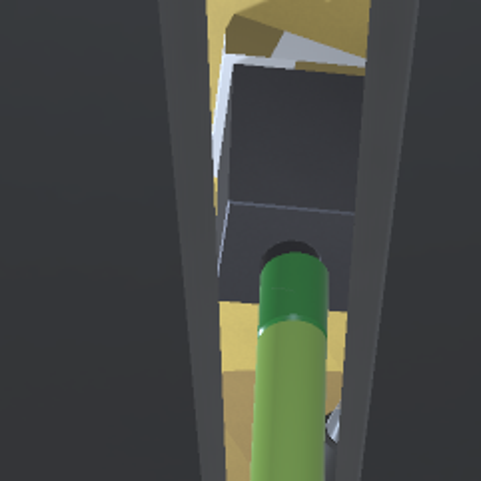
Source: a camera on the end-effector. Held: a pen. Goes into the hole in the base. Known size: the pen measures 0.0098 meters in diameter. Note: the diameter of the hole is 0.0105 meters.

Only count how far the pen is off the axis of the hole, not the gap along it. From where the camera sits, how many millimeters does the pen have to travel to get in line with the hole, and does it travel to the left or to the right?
0.7 mm, to the left
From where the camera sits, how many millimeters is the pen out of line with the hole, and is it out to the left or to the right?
0.7 mm, to the right
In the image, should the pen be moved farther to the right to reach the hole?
No
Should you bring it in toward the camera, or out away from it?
Out away from it
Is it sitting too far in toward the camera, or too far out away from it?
Too far in toward the camera
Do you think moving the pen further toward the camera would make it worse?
Yes
